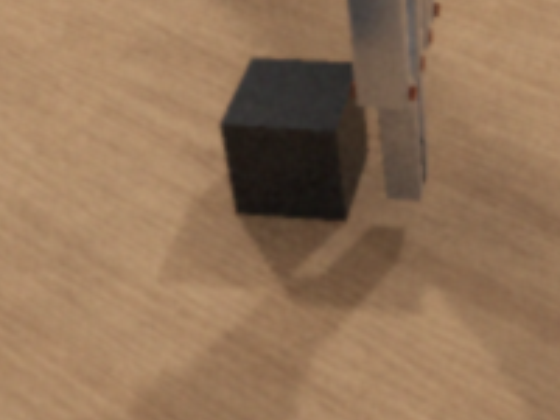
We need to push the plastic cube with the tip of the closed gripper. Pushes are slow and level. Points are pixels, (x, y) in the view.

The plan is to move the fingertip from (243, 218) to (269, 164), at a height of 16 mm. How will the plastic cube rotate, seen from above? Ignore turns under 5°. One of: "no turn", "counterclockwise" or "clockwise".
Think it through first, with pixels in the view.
In the view, it goes mostly up.
The center of mass is at (298, 138). Projected to the push's height, it's at (299, 145).
The push's line passes left of the center of mass.
Pushing up, left of the center of mass, turns it clockwise.
Answer: clockwise
